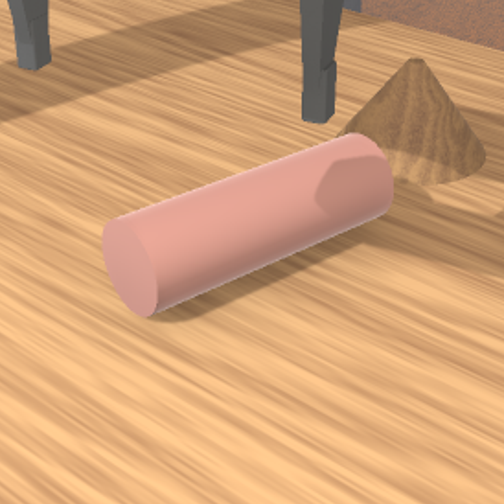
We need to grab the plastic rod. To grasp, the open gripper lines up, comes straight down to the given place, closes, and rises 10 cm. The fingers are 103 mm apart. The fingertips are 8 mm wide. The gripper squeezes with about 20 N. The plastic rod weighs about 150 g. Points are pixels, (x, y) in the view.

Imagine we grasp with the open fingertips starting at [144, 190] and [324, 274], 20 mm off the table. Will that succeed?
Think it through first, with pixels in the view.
Way in: clear.
The fingers overlap it by 21 mm from their tips.
Width at the pads: 42 mm
Once gripped, the pads press on it about 10° from head-on.
Weight: about 150 g
Center of mass: [255, 218], 14 mm horizontally from the middle of where it's gripped
The pads can hold that.
Answer: Yes
